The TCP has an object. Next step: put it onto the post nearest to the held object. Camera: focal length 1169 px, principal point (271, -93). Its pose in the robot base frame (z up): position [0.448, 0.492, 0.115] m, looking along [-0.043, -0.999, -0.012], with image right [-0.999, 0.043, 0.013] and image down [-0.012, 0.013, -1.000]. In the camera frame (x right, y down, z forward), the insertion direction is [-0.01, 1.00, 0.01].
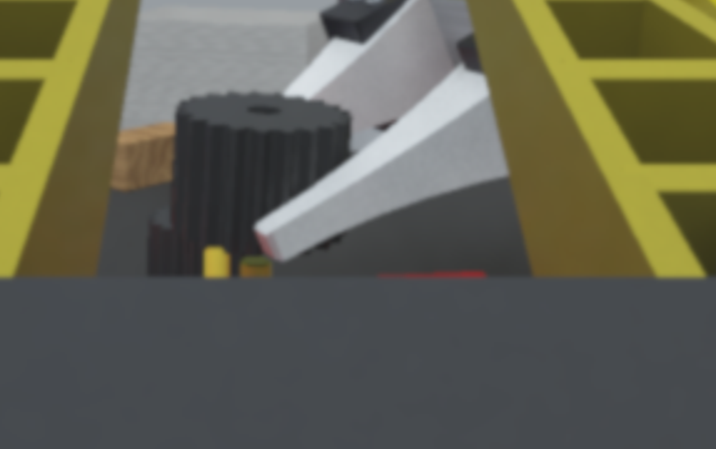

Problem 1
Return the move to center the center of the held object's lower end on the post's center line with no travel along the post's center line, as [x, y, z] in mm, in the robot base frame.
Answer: [0.0, -4.2, 0.0]
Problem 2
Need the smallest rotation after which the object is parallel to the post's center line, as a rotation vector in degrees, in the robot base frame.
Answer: [2, 2, 0]
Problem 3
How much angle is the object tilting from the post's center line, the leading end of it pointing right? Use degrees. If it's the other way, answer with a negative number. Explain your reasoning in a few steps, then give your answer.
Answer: Leading end at (257, 226)
20 mm back along its center line: (263, 119)
If it were straight, that would be at (258, 118)
The difference has a component of 4.7 px right
At about 5.45 px/mm, that's 4.7 / 5.45 = 0.9 mm
Its top leans asin(0.9 / 20) = 3° that way, so its leading end points left
So: -3
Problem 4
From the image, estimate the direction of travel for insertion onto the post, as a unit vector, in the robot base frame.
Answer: [0.00, 0.00, -1.00]
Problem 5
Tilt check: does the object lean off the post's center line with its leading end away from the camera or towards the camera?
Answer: away
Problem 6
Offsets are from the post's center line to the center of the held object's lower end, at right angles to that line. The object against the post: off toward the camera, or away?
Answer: toward the camera
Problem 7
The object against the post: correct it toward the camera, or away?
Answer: away
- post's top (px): (256, 260)
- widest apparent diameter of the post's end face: 27 px
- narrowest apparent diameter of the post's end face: 8 px
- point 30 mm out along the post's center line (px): (258, 100)
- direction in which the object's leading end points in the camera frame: [-0.06, 1.00, 0.05]
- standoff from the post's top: 7.6 mm
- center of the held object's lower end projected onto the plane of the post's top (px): (256, 267)
